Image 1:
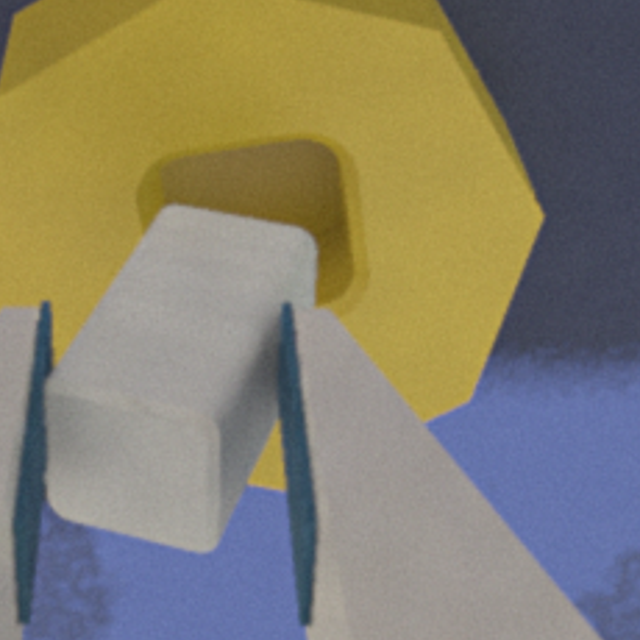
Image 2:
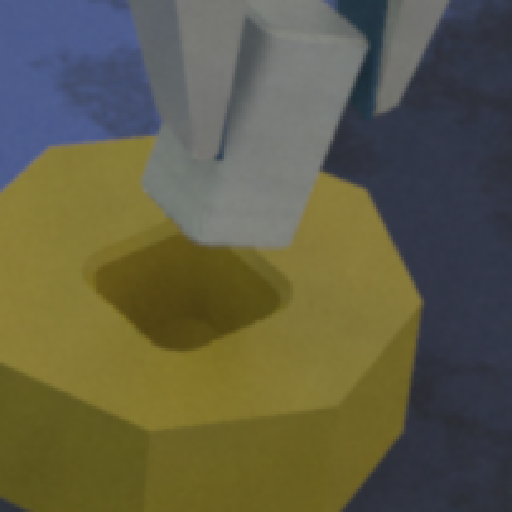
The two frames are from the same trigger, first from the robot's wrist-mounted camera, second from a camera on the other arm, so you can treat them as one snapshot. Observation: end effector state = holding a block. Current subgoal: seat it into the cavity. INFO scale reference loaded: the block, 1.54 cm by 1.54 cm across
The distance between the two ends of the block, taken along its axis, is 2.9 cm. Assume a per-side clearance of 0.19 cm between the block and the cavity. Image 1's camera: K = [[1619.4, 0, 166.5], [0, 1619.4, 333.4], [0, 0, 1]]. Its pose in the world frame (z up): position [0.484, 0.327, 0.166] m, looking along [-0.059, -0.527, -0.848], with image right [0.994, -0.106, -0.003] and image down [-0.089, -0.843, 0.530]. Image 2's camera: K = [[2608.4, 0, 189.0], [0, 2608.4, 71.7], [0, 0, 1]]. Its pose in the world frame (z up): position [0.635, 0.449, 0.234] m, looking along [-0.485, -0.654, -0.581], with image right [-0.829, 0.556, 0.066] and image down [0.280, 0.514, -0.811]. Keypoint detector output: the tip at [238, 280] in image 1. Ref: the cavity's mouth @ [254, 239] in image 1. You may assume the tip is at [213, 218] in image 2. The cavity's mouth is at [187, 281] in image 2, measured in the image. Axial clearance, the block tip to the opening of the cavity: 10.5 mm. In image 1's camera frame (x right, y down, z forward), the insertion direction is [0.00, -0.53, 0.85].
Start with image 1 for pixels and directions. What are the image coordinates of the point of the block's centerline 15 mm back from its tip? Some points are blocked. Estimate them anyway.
[184, 373]

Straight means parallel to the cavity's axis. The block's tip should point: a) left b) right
a

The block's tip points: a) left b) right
b

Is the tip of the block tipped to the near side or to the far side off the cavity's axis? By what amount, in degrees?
3° to the near side

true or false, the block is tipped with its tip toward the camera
true

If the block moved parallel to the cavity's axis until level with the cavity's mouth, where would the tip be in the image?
[234, 227]

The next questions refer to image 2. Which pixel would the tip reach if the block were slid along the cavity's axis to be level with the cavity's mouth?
[207, 283]

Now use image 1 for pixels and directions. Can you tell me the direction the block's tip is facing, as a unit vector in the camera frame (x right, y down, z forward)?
[0.35, -0.57, 0.75]

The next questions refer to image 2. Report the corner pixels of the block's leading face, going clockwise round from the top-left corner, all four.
[140, 187], [231, 193], [286, 249], [194, 244]

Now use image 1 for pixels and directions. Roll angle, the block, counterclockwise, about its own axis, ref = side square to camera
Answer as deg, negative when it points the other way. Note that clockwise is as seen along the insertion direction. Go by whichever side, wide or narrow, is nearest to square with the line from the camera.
+23

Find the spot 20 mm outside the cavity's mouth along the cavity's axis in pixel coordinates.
[264, 346]

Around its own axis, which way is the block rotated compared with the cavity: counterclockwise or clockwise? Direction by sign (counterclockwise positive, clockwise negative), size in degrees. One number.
-10

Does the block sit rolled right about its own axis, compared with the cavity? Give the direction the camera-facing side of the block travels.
yes

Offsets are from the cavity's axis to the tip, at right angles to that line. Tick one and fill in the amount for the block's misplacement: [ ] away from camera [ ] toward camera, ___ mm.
Toward camera, 1.6 mm

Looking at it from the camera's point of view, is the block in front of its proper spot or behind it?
front

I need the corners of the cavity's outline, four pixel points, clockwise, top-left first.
[144, 168], [339, 139], [359, 307], [175, 332]
